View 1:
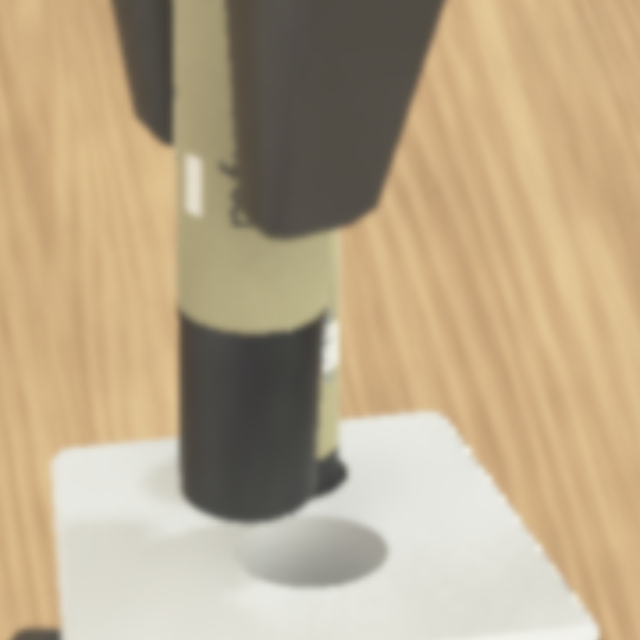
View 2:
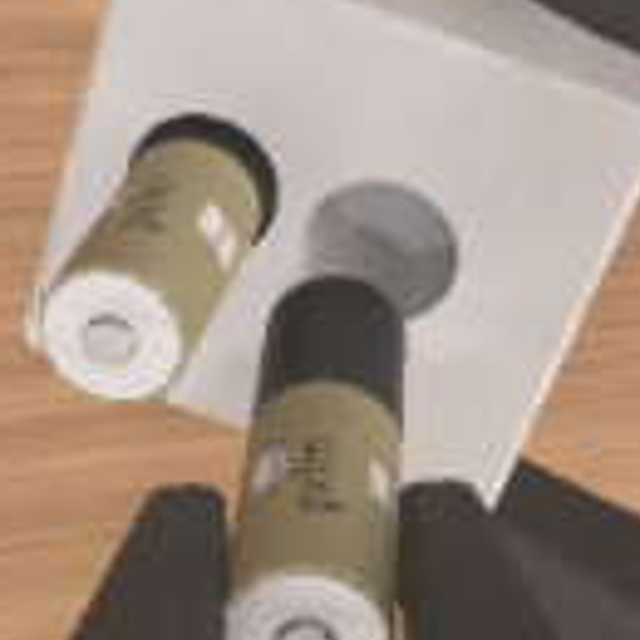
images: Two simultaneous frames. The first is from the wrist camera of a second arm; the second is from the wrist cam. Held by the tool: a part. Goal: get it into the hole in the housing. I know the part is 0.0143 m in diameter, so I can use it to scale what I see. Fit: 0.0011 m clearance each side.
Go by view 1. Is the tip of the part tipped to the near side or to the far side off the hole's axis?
far side
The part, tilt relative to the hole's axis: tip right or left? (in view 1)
left
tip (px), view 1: [246, 487]
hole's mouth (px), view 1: [311, 550]
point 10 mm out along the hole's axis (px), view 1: [309, 465]
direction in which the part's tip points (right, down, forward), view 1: [0.00, 0.79, 0.62]
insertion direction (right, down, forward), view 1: [0.06, 0.86, 0.51]
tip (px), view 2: [335, 335]
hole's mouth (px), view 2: [379, 253]
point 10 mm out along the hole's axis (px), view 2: [362, 298]
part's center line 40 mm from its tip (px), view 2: [312, 566]
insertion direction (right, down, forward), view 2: [0.26, -0.52, 0.81]
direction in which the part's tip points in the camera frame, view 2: [0.12, -0.53, 0.84]
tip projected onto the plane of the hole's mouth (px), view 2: [349, 301]
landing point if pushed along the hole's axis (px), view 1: [249, 551]
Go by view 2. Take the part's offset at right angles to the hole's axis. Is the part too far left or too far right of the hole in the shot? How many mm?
Left, 1.1 mm
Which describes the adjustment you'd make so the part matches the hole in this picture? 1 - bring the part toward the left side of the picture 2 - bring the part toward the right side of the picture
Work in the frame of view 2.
2
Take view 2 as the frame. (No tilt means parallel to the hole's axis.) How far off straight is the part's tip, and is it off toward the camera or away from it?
2.5°, away from the camera
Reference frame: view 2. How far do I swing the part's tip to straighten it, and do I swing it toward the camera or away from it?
2.5°, toward the camera
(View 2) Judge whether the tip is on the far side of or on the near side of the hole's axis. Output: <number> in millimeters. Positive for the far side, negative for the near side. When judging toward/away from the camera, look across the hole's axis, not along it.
6.5
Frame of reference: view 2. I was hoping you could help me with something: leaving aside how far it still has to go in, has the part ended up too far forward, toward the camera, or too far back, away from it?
back
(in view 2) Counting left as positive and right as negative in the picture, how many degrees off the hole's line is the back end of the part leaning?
-7.9°
